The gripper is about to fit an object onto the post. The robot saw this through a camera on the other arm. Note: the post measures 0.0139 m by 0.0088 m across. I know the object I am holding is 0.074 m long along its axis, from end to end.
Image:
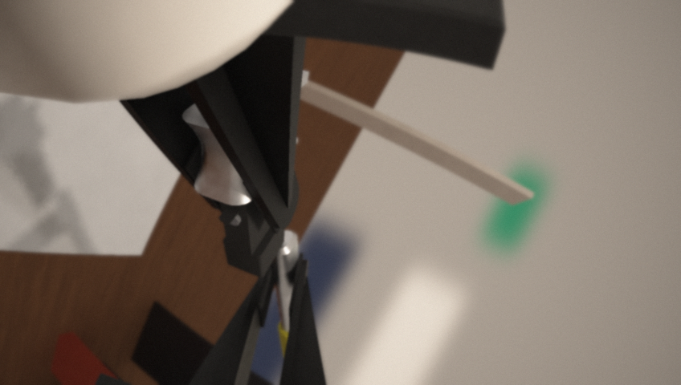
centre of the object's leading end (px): (256, 251)
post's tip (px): (283, 239)
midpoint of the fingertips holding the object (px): (259, 205)
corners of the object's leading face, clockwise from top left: (251, 227), (285, 240), (262, 279), (226, 264)
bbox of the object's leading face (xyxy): [226, 227, 285, 279]
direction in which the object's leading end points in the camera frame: [-0.12, 0.74, 0.66]
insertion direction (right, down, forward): [-0.06, 0.78, 0.62]
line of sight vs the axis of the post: 44 deg
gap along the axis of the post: 2 mm
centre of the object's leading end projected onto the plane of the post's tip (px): (257, 254)

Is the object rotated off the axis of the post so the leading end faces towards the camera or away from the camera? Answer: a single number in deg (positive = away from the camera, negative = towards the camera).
4

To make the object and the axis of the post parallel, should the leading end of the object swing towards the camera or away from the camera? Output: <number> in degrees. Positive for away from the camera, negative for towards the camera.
-4

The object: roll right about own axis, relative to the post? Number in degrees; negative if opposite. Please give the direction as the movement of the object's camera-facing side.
0

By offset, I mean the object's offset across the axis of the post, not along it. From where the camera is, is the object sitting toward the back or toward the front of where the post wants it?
front

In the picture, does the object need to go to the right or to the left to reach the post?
It needs to go to the right.

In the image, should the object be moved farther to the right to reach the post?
Yes

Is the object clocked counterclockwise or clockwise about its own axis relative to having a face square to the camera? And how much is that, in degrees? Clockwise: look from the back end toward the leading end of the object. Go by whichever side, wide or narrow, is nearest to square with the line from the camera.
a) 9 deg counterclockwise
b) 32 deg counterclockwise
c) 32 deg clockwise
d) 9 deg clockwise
c
